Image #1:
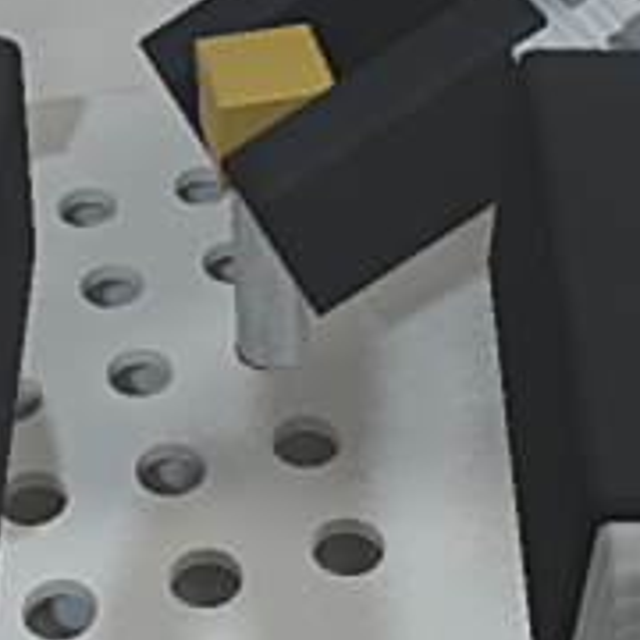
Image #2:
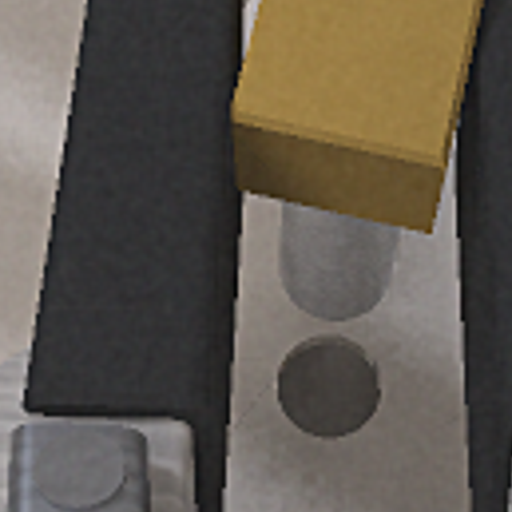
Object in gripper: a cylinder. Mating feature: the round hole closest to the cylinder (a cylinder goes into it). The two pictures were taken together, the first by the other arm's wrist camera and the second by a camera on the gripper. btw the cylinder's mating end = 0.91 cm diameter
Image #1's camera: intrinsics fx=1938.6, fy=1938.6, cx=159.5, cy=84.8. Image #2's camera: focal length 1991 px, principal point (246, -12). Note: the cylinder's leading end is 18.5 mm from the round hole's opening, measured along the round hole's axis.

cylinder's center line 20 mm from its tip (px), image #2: (344, 184)
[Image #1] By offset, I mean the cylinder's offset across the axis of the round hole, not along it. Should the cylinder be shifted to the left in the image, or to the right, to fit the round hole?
It should be shifted to the right.
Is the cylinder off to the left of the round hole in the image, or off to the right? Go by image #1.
It's off to the left.
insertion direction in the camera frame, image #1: [0.04, 0.80, 0.60]
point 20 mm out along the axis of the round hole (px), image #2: (332, 320)
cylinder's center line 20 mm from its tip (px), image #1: (269, 229)
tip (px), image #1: (273, 350)
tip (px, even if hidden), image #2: (335, 272)
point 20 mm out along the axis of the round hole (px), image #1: (305, 332)
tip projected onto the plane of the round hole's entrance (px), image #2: (331, 336)
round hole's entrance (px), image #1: (305, 441)
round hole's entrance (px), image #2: (329, 385)
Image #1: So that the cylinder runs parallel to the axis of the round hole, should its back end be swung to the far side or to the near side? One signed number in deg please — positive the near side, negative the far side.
1
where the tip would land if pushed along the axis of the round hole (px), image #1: (274, 450)
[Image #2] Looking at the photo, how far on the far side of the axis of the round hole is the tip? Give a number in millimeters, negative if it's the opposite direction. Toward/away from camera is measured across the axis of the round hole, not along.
4
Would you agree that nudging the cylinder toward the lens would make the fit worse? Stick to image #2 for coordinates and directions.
No
